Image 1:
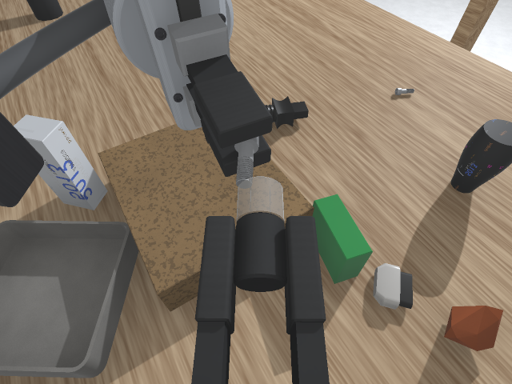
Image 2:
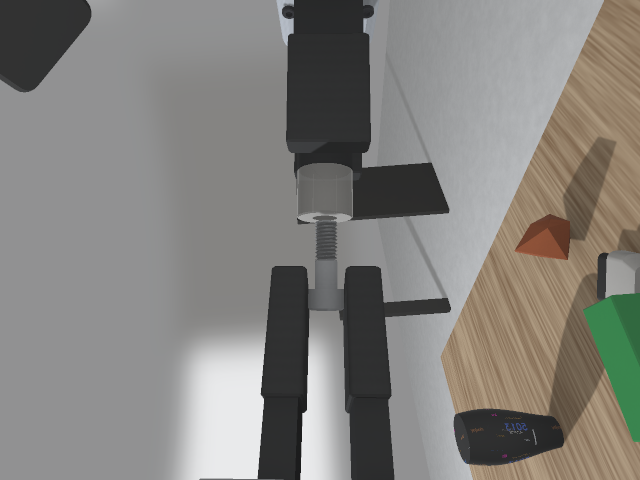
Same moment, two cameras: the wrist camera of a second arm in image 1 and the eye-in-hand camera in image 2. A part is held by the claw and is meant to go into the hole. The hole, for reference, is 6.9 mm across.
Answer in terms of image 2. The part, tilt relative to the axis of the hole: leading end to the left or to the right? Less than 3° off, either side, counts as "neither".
neither

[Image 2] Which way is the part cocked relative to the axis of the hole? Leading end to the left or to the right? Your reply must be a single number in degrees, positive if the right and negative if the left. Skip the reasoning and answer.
0

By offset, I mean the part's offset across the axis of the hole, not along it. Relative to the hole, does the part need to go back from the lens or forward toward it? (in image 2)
Back from the lens, 5.8 mm.
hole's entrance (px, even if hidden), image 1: (260, 188)
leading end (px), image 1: (244, 184)
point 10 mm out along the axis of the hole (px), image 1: (260, 166)
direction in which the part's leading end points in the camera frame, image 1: [-0.03, 0.83, -0.55]
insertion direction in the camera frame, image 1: [-0.01, 0.83, -0.55]
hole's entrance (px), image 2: (324, 218)
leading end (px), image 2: (326, 221)
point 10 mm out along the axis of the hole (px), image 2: (324, 253)
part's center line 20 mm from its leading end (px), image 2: (326, 298)
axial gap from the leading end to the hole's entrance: 2.2 mm
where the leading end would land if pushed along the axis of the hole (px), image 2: (326, 213)
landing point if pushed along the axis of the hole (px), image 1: (243, 189)
